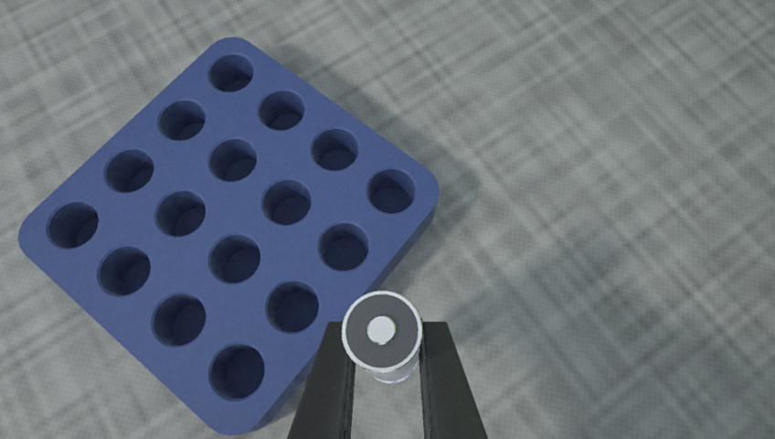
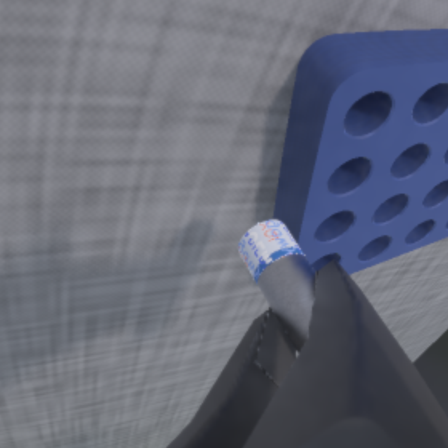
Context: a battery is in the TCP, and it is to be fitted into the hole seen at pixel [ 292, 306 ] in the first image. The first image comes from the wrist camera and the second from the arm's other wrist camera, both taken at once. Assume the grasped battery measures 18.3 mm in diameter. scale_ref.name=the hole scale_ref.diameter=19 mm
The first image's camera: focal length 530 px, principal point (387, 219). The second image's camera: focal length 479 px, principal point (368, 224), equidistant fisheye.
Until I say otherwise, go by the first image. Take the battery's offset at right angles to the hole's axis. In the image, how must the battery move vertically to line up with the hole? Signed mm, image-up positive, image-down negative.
+18.3 mm

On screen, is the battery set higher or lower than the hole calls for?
lower

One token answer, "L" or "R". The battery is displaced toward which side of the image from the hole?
R

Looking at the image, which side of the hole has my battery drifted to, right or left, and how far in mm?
Right, 36.1 mm

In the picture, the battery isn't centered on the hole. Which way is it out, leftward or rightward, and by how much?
Rightward, 36.1 mm

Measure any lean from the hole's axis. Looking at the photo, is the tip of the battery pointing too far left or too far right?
It's pointing too far right.

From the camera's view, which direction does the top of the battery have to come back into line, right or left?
Right

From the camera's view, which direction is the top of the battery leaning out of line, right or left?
Left
